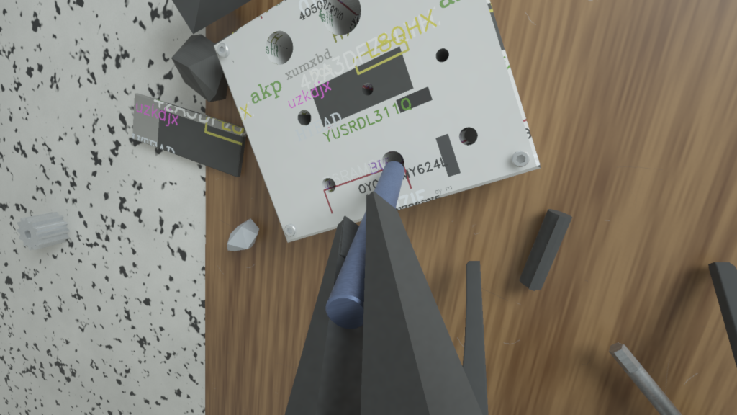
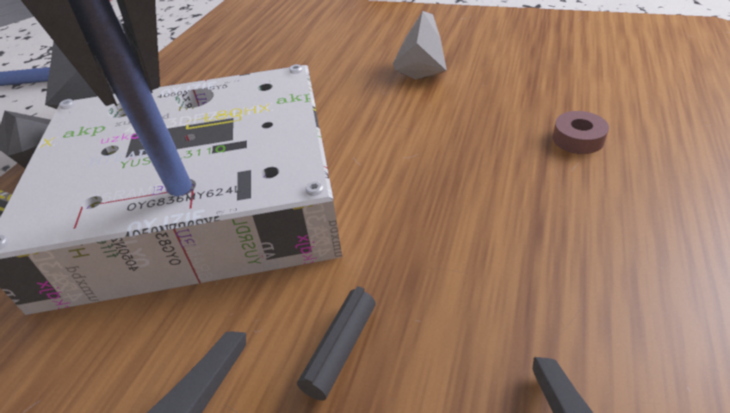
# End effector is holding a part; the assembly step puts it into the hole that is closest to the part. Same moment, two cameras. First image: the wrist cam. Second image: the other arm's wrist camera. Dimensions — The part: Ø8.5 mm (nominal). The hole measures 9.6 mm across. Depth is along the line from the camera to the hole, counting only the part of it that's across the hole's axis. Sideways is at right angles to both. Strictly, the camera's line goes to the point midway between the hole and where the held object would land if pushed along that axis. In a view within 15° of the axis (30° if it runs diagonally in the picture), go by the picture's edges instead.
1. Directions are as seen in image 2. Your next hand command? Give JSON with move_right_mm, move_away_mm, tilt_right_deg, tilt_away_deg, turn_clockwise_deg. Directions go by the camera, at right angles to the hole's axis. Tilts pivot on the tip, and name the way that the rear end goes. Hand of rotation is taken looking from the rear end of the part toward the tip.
{"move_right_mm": 0.8, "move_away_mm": 3.1, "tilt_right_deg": 2, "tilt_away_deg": 15, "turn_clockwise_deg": 0}
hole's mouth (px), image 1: x=392, y=162
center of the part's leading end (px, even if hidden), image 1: x=394, y=171
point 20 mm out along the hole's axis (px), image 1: x=377, y=168
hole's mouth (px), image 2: x=182, y=187
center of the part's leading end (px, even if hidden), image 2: x=179, y=186
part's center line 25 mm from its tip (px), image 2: x=155, y=138
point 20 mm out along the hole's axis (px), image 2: x=162, y=140
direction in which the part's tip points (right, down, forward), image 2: [-0.03, 0.54, 0.84]
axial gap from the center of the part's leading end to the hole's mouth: 2.9 mm
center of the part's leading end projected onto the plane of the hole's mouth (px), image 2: x=182, y=193
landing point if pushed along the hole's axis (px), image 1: x=395, y=170
